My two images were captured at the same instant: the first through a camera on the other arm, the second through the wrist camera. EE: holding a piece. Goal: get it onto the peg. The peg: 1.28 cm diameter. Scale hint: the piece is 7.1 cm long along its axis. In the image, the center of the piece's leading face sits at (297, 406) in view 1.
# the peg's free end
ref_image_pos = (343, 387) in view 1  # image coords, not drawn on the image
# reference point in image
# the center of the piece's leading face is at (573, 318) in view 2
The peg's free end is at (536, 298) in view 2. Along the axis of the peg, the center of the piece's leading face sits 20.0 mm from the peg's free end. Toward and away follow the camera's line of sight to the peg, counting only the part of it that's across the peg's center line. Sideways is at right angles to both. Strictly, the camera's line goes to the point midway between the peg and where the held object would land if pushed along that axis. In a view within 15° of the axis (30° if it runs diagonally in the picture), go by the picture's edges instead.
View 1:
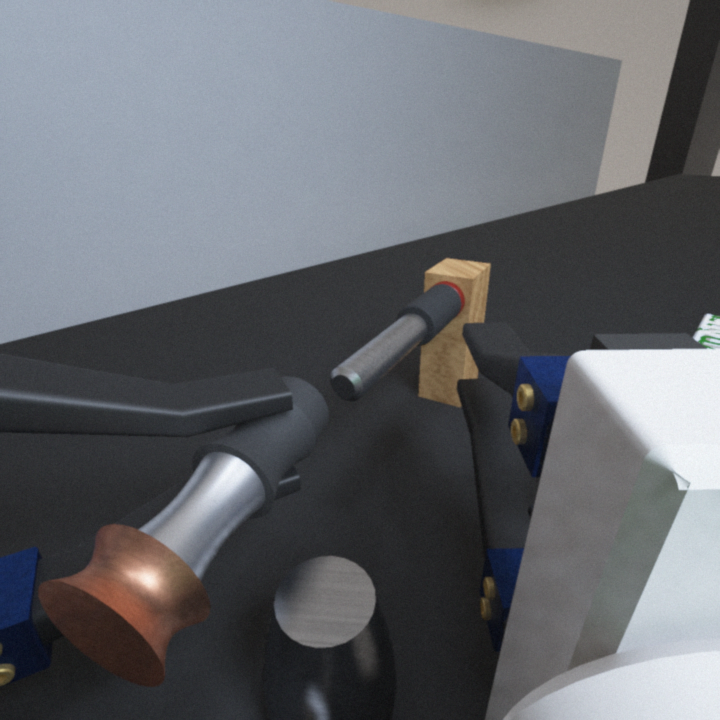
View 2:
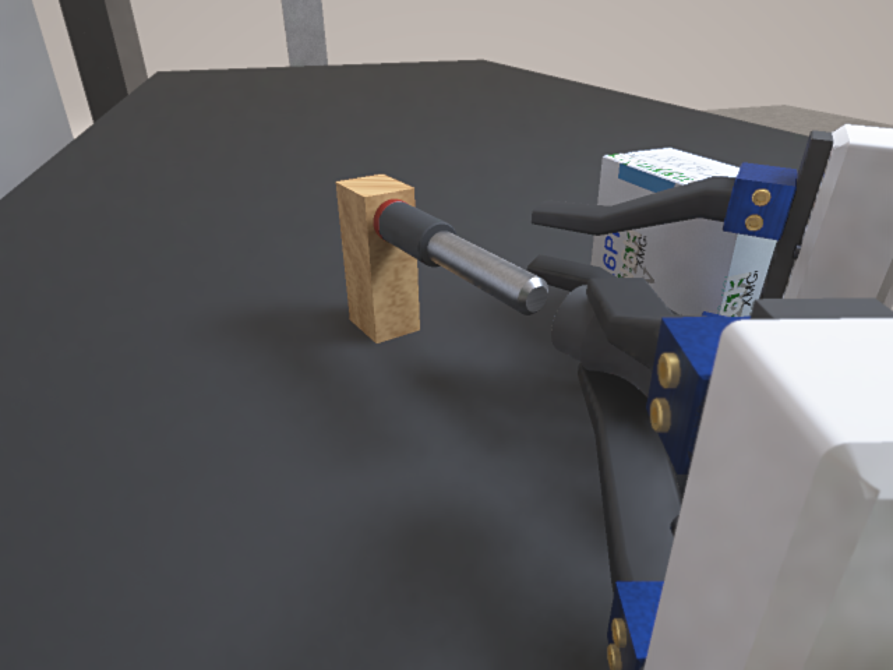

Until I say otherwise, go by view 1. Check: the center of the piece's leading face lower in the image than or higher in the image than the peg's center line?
Higher

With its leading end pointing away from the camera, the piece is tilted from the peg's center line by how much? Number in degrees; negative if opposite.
+4

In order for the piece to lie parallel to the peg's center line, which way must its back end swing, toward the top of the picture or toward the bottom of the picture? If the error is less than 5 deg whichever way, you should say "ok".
Up
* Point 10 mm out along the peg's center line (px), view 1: (326, 401)
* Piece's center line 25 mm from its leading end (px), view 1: (250, 460)
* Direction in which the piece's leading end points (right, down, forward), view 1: [0.36, -0.46, 0.81]
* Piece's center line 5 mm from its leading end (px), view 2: (587, 324)
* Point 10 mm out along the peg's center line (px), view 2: (558, 310)
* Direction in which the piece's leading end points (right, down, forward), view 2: [-0.67, -0.39, 0.63]
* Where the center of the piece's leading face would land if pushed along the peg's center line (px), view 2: (529, 293)
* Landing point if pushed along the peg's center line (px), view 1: (334, 377)

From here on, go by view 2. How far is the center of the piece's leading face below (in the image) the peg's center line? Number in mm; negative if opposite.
-0.2
